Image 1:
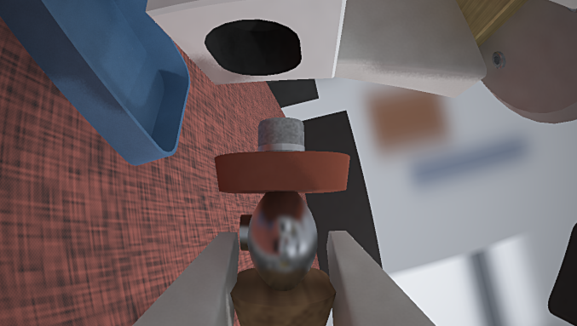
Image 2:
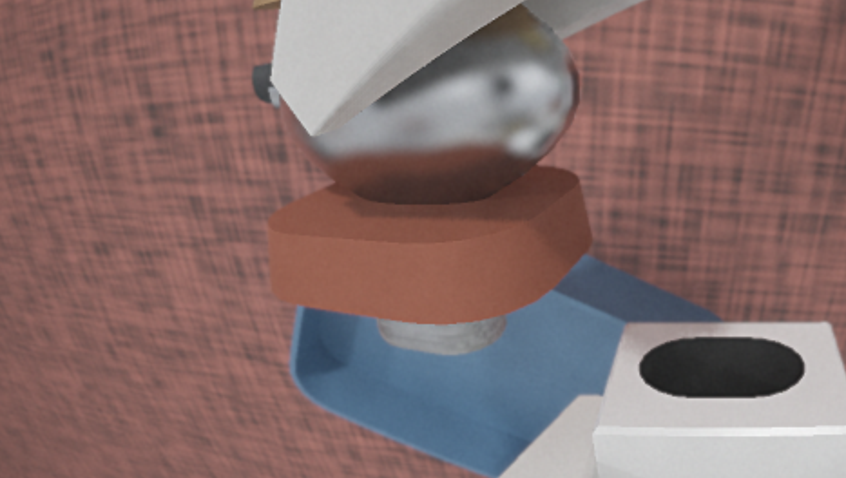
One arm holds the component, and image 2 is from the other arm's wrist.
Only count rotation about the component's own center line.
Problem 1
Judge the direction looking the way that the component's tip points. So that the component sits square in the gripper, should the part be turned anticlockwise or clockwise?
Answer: anticlockwise
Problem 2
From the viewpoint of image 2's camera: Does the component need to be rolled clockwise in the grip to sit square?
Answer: no
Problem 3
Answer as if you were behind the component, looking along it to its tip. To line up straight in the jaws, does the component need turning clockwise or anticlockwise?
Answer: anticlockwise
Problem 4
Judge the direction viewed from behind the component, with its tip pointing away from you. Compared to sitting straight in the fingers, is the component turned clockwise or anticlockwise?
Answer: clockwise
